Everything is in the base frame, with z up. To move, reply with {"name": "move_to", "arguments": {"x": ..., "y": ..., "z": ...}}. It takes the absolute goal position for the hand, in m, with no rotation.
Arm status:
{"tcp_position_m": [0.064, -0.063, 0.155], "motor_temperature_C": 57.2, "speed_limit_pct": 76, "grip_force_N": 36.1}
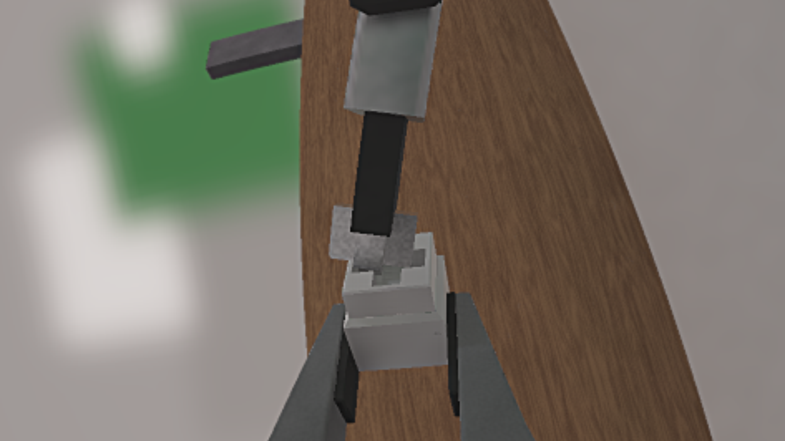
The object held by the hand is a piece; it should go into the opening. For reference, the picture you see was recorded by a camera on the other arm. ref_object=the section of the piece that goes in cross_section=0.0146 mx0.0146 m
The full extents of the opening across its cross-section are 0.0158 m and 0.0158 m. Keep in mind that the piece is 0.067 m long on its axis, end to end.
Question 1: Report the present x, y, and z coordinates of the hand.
[0.064, -0.063, 0.155]
